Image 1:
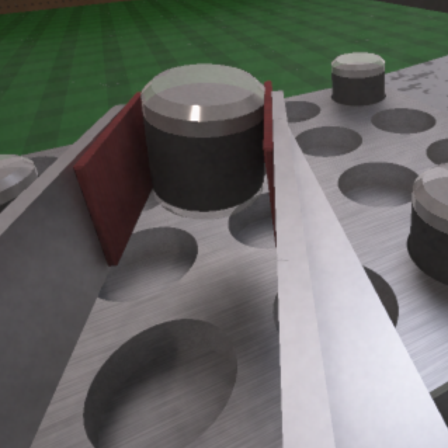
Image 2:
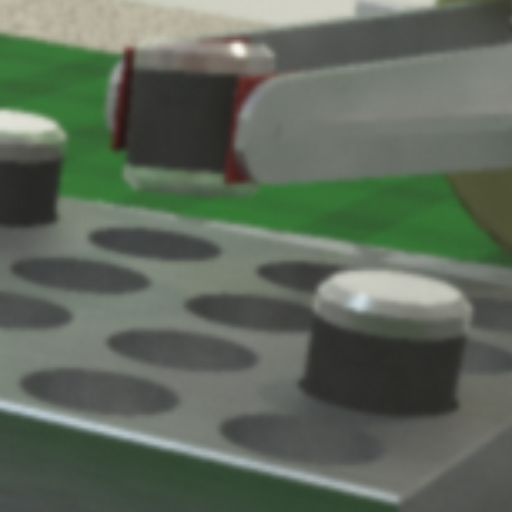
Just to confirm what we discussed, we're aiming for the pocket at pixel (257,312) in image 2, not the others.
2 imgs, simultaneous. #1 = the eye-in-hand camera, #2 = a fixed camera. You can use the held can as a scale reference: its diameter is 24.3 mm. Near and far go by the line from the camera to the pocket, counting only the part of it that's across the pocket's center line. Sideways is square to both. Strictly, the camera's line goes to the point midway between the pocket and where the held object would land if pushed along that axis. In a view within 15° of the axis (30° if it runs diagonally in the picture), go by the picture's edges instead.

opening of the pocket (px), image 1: [144, 260]
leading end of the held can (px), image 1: [210, 189]
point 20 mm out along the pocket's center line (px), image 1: [123, 191]
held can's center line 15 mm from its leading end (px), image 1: [208, 133]
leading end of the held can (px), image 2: [191, 191]
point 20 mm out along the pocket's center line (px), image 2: [274, 202]
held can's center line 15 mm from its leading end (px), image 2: [199, 107]
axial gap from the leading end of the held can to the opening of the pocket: 17.7 mm
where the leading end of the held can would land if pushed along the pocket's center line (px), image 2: [177, 287]
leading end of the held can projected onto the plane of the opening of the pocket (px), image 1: [222, 250]
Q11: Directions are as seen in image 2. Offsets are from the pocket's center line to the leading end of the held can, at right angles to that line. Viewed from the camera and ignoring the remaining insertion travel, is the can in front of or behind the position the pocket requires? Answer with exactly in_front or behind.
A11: behind
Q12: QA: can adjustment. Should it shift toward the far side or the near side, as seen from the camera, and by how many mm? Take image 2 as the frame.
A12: Near side, 11.7 mm
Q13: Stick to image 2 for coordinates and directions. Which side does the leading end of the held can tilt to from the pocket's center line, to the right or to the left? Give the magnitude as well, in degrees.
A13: 3° right
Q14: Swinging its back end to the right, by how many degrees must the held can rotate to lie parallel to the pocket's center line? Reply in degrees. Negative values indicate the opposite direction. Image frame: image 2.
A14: 3
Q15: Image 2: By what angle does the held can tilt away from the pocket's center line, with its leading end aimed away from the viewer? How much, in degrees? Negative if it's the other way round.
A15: -9
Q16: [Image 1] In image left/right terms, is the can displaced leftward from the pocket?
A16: No
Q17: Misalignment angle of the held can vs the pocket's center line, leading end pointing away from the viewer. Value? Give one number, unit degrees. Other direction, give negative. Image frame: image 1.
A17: 8
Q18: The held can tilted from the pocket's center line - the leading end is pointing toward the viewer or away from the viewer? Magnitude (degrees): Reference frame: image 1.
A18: 8° away
